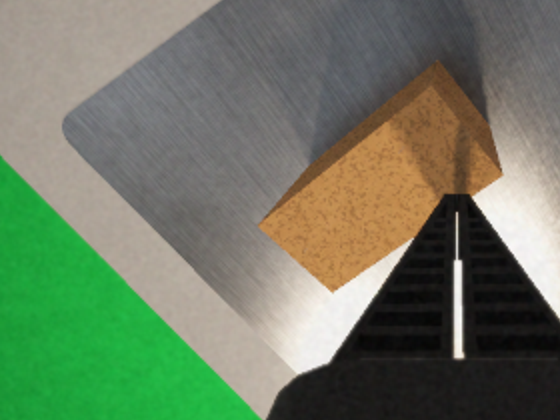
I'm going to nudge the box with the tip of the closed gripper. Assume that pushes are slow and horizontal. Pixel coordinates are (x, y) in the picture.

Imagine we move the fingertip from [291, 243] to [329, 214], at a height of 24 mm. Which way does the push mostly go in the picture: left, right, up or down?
right

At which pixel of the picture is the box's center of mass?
[388, 169]

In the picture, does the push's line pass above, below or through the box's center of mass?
Through it

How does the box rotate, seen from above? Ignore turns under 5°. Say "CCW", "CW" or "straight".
straight
